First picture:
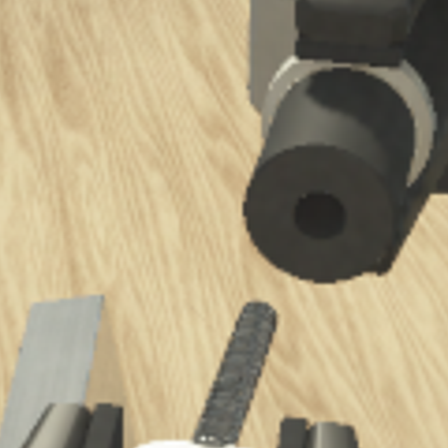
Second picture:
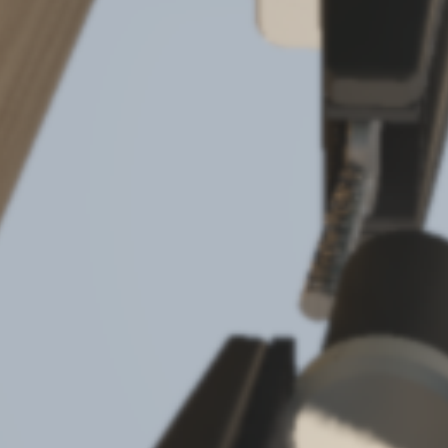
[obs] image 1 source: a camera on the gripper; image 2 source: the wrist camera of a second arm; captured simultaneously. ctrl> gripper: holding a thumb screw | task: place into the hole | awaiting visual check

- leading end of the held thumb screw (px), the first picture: (259, 317)
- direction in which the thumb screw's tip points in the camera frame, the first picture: [0.11, -0.48, 0.87]
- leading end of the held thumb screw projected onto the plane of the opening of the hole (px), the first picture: (263, 303)
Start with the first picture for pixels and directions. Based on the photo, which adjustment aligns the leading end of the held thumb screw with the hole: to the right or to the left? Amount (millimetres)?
2.6 mm right
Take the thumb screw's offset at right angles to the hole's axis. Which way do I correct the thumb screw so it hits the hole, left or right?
right
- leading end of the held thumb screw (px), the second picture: (316, 307)
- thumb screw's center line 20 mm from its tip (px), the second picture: (348, 204)
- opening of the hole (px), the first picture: (319, 216)
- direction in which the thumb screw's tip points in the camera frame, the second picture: [-0.06, 0.52, -0.85]
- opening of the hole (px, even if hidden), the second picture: (414, 289)
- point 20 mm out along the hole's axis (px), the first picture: (288, 319)
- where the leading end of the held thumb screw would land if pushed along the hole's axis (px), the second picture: (312, 322)
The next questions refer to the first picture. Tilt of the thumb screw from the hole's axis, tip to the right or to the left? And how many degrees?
0.7° right
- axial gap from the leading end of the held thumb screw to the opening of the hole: 2.7 mm
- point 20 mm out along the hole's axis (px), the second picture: (436, 184)
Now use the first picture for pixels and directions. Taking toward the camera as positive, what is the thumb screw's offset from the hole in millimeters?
-11.1 mm
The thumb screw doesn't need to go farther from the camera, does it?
No, it doesn't.
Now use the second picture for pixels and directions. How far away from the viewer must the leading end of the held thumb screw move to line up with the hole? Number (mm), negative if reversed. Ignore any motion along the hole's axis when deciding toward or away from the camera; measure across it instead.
-6.9
